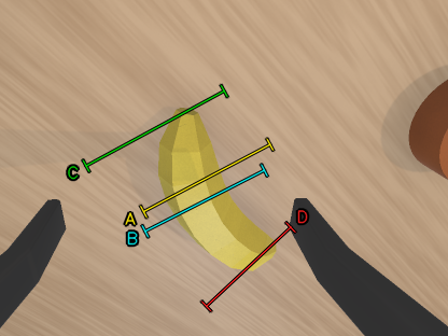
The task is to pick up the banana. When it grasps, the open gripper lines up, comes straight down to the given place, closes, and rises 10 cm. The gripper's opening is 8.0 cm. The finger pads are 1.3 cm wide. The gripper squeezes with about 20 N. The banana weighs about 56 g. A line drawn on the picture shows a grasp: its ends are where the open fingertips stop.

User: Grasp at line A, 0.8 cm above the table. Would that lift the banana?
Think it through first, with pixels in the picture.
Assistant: Open fingertips: [143, 211] and [270, 144]
Way in: clear.
The fingers overlap it by 2.1 cm from their tips.
Width at the pads: 3.5 cm
Once gripped, the pads press on it about 10° from head-on.
Weight: about 56 g
Center of mass: [212, 207], 1.5 cm horizontally from the middle of where it's gripped
The pads can hold that.
Answer: Yes.
